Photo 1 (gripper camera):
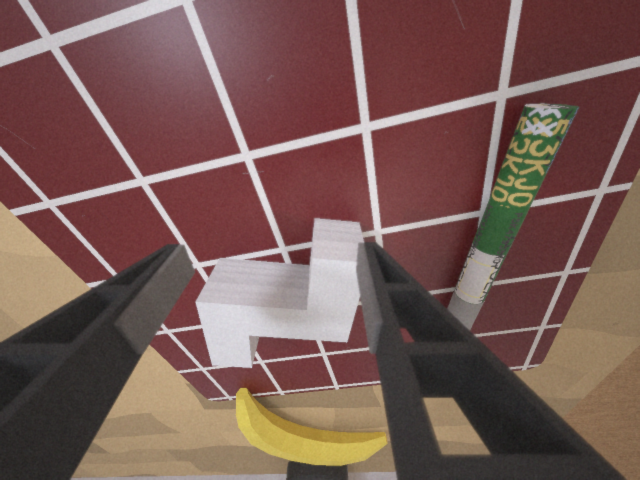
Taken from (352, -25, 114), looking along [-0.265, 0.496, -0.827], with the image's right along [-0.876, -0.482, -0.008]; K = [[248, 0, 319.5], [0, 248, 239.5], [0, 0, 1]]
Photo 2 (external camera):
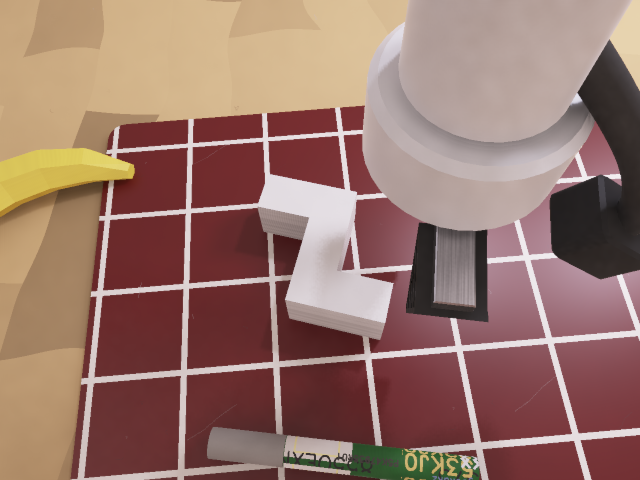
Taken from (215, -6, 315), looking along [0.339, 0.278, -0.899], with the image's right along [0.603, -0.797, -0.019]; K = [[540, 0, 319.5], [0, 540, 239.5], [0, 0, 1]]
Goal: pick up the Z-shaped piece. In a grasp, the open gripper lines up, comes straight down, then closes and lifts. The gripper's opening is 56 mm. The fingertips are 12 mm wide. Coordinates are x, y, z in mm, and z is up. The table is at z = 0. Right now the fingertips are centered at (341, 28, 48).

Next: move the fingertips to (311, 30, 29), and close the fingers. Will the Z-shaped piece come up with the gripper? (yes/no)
yes
